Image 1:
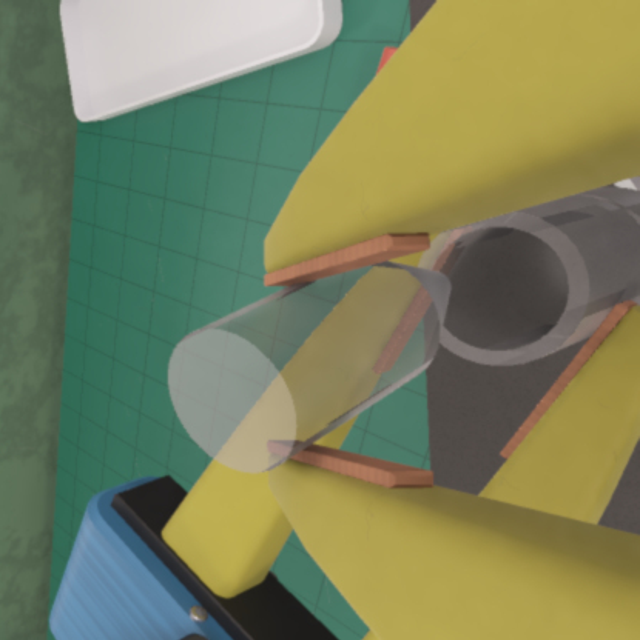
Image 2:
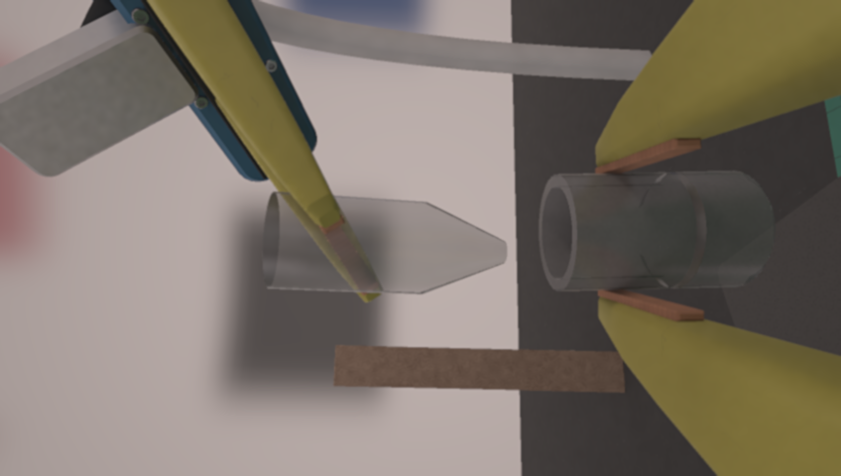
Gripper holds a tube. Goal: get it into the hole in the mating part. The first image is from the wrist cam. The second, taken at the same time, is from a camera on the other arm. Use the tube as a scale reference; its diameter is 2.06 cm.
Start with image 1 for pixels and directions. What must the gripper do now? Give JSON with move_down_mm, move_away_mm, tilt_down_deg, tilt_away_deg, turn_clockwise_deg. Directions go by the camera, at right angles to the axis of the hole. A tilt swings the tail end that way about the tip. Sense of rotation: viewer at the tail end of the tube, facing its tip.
{"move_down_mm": 3.5, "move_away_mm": -2.3, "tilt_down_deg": -8, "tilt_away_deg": -2, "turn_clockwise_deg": 0}
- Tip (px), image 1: (434, 285)
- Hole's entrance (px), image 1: (493, 289)
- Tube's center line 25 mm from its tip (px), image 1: (344, 336)
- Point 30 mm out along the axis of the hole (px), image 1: (389, 323)
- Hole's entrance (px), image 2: (555, 232)
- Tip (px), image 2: (503, 252)
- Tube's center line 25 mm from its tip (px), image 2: (394, 246)
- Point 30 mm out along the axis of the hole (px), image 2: (423, 235)
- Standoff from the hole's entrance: 11.8 mm
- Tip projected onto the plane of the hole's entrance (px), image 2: (555, 251)
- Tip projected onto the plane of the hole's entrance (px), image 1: (472, 274)
